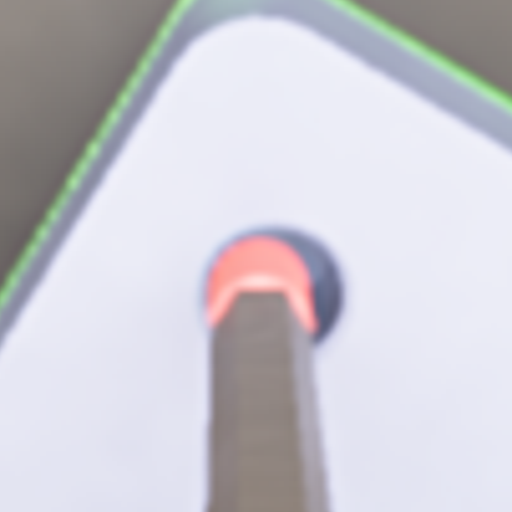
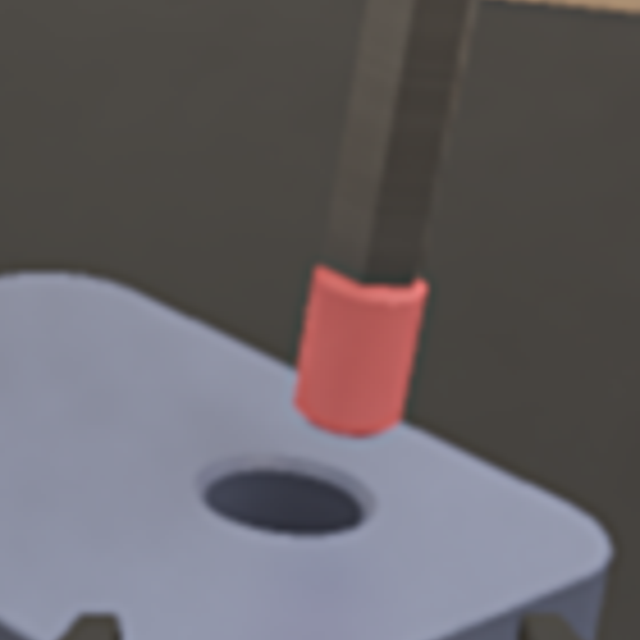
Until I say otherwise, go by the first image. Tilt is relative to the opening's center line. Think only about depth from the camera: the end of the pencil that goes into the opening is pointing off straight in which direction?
Away from the camera

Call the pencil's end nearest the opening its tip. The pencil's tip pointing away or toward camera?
away

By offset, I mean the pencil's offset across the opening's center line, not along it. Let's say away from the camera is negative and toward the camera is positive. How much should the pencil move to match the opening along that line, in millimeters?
-4.2 mm

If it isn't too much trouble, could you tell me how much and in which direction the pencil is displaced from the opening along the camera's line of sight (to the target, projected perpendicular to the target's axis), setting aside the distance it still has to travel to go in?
4.2 mm toward the camera

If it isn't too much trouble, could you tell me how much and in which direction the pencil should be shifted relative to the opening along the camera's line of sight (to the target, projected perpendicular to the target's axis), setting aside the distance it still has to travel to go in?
4.2 mm away from the camera

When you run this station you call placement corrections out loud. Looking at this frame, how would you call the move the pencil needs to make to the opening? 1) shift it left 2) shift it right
2

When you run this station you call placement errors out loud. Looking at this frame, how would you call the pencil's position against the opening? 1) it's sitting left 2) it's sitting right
1
